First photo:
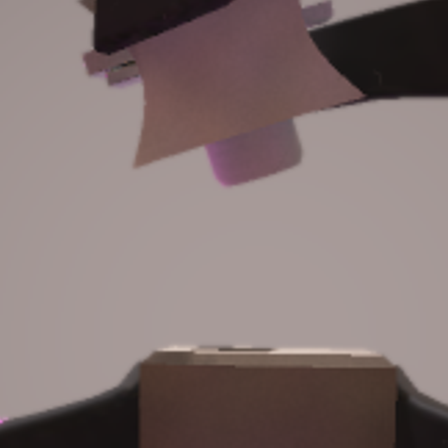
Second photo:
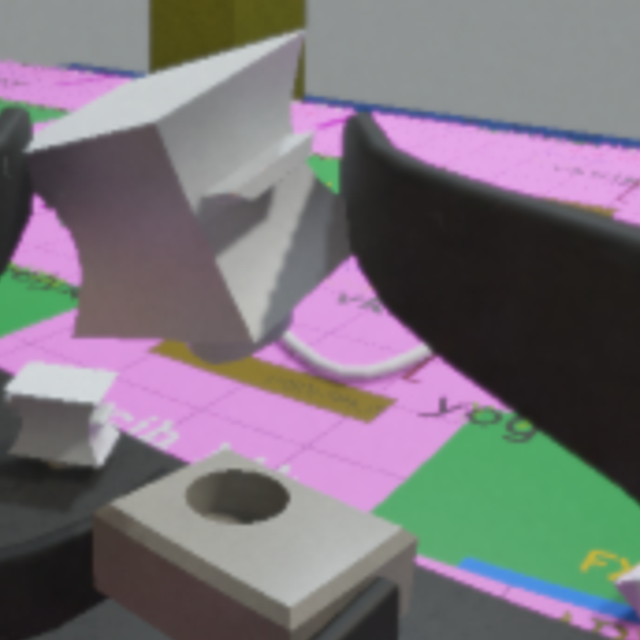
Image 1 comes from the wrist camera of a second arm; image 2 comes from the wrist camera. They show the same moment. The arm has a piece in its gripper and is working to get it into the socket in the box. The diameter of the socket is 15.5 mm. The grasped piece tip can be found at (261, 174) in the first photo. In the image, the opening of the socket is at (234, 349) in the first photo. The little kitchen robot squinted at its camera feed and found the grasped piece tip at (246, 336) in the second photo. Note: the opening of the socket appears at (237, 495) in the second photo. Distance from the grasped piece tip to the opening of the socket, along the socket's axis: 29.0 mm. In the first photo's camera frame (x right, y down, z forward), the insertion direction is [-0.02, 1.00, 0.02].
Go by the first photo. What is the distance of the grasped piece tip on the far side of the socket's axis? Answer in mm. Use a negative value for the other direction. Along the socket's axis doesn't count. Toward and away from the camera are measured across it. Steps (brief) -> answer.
The first photo: leading end at (261, 174), socket at (234, 349)
The second photo: leading end at (246, 336), socket at (237, 495)
Let g be the gap along the axis, d the offset away from the first photo's camera, and s the offset to the right in the first photo
s ≈ 4.1 mm
In the first photo it looks 28.8 mm out along the axis: 1.0 g + 0.03 d = 28.8
In the second photo it looks 0.3 mm across the axis (right is positive): 0.64 d + 0.77 s = 0.3
Solving: g = 28.9 mm, d = -4.5 mm
Answer: -4.5
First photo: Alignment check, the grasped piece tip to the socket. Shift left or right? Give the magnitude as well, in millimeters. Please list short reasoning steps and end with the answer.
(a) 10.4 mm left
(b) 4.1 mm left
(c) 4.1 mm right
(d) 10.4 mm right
Leading end at (261, 174), socket at (234, 349)
Gap along the axis ≈ 29.0 mm
Pushed straight in, it lands at (258, 350)
Its miss has a component of 24.8 px right
Scale that way ≈ 6.05 px/mm
Offset = 24.8 / 6.05 = 4.1 mm
Answer: b
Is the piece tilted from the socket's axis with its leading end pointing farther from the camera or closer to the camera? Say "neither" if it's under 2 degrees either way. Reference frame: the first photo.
Farther
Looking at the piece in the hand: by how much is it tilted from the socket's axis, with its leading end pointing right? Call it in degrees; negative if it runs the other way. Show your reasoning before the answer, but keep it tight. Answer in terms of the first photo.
Leading end at (261, 174)
20 mm back along its center line: (225, 58)
If it were straight, that would be at (264, 59)
The difference has a component of 38.4 px left
At about 6.06 px/mm, that's 38.4 / 6.06 = 6.3 mm
Its back end leans asin(6.3 / 20) = 18° that way, so its leading end points right
Answer: 18
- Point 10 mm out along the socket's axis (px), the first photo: (235, 289)
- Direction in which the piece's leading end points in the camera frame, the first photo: [0.30, 0.91, 0.29]
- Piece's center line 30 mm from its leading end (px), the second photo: (153, 131)
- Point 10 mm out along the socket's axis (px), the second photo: (239, 438)
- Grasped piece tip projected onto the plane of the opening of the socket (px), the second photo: (238, 518)
